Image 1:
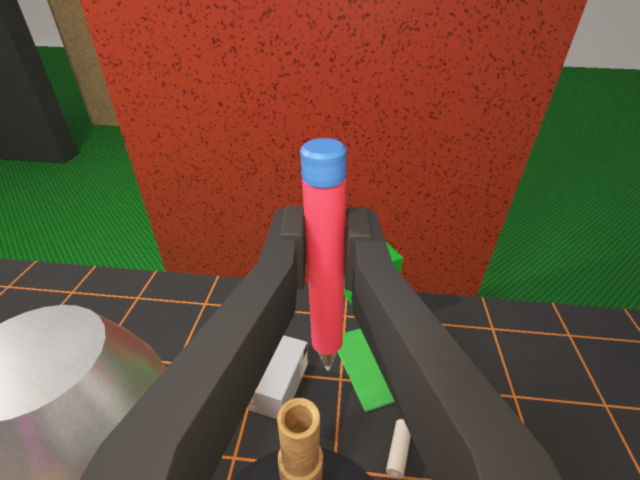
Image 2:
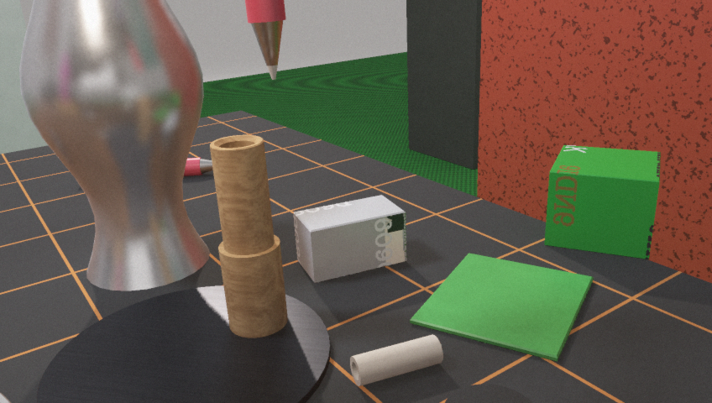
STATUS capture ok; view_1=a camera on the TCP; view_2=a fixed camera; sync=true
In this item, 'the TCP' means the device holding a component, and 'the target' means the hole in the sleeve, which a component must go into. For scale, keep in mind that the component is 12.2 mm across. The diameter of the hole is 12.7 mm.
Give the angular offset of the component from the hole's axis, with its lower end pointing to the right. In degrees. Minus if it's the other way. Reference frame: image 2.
1
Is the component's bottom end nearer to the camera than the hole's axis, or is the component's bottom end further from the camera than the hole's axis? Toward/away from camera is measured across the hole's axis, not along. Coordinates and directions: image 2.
nearer
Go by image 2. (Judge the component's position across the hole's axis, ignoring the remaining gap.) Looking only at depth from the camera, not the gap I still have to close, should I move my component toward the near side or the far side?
Toward the far side.
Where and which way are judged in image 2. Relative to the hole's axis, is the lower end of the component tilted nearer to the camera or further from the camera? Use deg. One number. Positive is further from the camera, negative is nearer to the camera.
-2
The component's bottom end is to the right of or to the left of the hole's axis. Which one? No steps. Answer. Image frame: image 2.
right
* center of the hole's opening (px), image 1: (298, 417)
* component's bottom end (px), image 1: (328, 369)
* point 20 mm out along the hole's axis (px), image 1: (297, 391)
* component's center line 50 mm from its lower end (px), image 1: (326, 283)
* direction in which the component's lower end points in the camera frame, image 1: [0.02, 0.79, 0.62]
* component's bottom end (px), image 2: (273, 79)
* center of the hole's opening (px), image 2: (236, 141)
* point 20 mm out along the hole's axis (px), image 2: (229, 83)
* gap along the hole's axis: 21.4 mm
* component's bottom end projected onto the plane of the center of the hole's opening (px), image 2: (279, 142)
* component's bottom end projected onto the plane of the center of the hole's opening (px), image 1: (326, 397)
